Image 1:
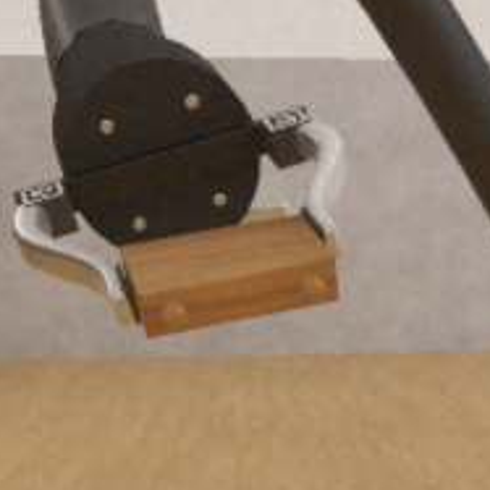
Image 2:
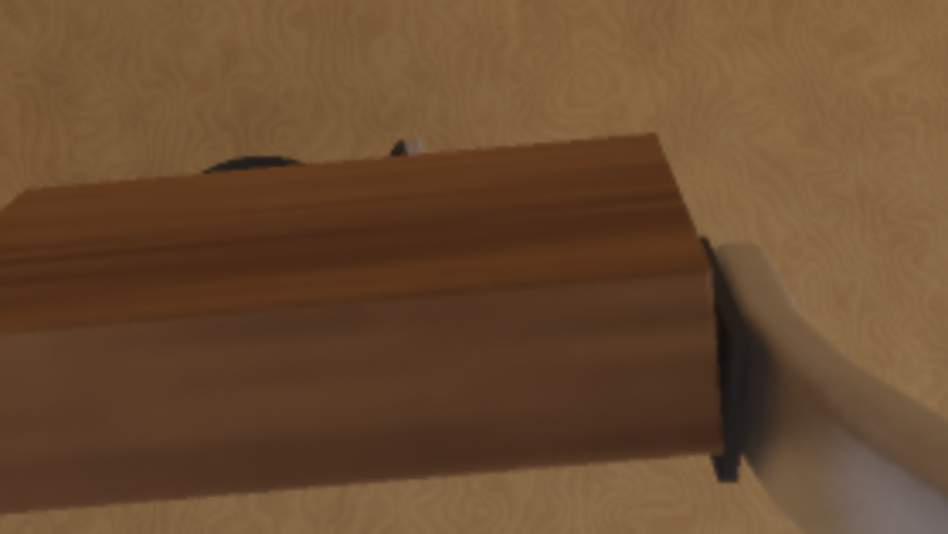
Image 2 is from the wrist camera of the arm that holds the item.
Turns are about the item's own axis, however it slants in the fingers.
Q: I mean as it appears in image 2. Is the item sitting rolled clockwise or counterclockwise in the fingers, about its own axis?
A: Counterclockwise
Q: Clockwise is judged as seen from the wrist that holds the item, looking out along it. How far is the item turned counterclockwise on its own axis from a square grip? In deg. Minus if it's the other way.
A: 7.0
